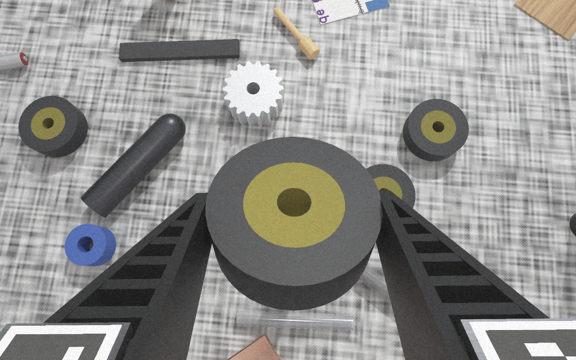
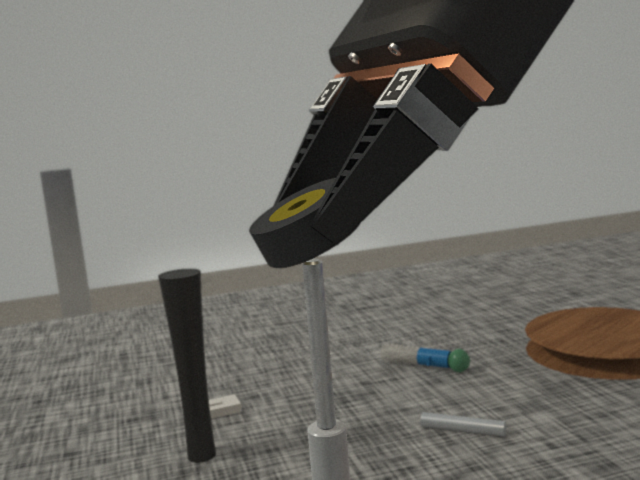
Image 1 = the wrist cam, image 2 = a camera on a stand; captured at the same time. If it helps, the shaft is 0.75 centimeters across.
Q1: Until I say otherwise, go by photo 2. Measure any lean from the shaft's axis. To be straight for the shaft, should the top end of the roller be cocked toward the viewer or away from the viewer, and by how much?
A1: Away from the viewer, 7°
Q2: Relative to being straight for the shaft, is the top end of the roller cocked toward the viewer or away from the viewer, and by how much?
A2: Toward the viewer, 7°
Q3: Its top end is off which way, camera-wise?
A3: Toward the camera.
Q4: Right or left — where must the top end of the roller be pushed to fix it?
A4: It must be pushed to the right.
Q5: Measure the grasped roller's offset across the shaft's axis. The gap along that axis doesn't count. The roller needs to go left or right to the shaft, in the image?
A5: Left
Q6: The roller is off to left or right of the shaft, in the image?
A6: Right
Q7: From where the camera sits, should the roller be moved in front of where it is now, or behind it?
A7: behind
